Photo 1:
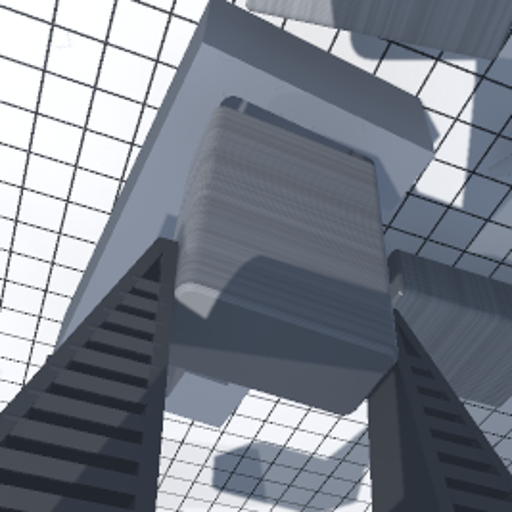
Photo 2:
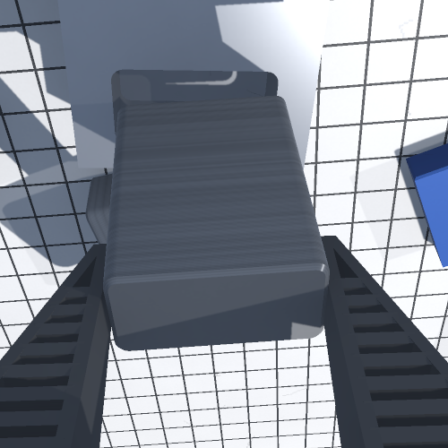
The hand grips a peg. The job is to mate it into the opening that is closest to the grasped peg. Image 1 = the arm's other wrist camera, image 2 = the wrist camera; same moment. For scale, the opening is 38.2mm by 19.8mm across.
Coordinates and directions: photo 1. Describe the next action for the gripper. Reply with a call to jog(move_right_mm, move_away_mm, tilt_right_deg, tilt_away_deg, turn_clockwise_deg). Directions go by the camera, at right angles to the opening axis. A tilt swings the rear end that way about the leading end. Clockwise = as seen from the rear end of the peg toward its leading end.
jog(0.6, 3.1, 1, 0, 4)
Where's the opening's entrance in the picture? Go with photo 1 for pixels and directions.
(285, 162)
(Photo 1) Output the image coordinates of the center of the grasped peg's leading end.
(282, 168)
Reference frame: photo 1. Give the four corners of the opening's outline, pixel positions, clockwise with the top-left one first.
(226, 91), (380, 162), (335, 223), (190, 161)
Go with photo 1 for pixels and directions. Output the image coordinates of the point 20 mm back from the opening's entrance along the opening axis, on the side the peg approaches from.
(285, 216)
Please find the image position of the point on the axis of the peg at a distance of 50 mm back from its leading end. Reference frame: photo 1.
(273, 337)
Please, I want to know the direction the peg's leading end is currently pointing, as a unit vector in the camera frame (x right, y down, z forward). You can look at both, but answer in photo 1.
[0.04, -0.67, 0.74]
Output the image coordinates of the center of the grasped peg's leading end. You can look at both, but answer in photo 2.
(203, 134)
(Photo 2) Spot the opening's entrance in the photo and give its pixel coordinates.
(194, 108)
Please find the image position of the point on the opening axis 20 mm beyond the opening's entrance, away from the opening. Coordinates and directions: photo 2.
(195, 158)
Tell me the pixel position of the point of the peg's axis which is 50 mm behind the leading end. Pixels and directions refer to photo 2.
(216, 293)
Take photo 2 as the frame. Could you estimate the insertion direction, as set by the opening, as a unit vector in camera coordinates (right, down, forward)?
[-0.03, -0.68, 0.74]
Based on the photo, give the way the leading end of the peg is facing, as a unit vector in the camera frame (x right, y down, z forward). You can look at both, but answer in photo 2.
[-0.06, -0.67, 0.74]
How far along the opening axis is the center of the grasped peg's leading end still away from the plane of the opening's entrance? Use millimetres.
7 mm
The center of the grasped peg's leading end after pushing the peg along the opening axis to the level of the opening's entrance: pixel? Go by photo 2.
(202, 117)
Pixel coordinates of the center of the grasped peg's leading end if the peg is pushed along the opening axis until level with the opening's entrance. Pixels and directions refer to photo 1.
(282, 150)
